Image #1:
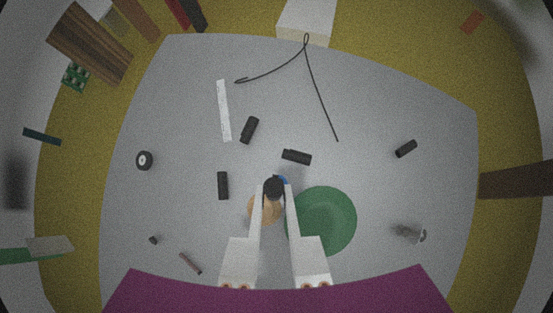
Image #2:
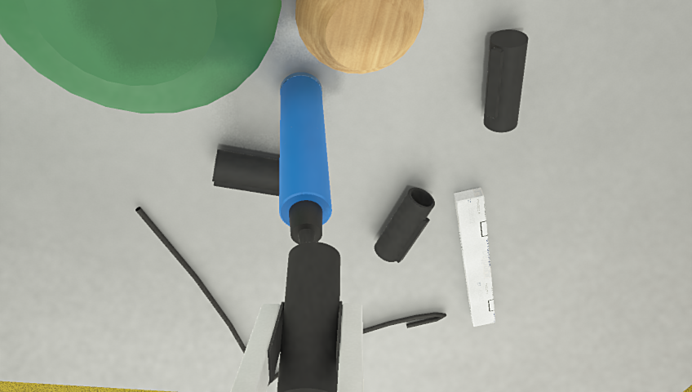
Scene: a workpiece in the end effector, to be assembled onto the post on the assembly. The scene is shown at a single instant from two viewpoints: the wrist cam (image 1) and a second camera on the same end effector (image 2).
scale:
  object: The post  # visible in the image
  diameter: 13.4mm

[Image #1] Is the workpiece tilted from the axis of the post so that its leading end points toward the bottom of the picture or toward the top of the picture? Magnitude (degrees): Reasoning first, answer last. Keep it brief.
Leading end at (273, 193)
30 mm back along its center line: (273, 190)
If it were straight, that would be at (270, 193)
The difference has a component of 3.8 px toward the top of the picture
At about 1.1 px/mm, that's 3.8 / 1.1 = 3.5 mm
Its rear end leans asin(3.5 / 30) = 7° that way, so its leading end points toward the bottom of the picture
Answer: down, 7°

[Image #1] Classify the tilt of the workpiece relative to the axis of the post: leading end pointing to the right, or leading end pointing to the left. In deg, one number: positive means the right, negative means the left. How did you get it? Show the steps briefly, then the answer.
Leading end at (273, 193)
30 mm back along its center line: (273, 190)
If it were straight, that would be at (270, 193)
The difference has a component of 2.8 px to the right
At about 1.1 px/mm, that's 2.8 / 1.1 = 2.5 mm
Its rear end leans asin(2.5 / 30) = 5° that way, so its leading end points to the left
Answer: -5

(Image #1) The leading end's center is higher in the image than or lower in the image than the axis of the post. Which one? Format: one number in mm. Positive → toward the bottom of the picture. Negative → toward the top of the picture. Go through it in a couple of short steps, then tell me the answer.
Leading end at (273, 193), post at (277, 182)
Gap along the axis ≈ 13.8 mm
Pushed straight on, it lands at (274, 193)
Its miss has a component of 10.5 px toward the bottom of the picture
Scale that way ≈ 0.88 px/mm
Offset = 10.5 / 0.88 = 11.9 mm
Answer: 11.9

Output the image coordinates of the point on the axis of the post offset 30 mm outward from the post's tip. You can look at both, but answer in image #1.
(275, 181)

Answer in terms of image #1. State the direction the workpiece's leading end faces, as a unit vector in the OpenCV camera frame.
[0.00, 0.29, 0.96]

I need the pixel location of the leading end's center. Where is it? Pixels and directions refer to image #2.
(314, 256)

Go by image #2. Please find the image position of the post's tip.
(307, 250)

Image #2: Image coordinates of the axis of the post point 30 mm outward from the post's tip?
(309, 318)

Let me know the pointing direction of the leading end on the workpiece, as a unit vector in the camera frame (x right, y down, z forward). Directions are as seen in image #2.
[0.01, -0.76, 0.65]

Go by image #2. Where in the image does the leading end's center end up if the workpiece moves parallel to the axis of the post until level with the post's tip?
(313, 227)

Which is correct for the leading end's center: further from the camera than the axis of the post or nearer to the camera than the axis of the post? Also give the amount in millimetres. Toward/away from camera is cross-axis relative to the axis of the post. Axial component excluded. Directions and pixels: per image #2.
nearer, 12.0 mm

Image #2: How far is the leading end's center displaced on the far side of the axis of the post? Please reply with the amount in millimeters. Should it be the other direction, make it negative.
-12.0
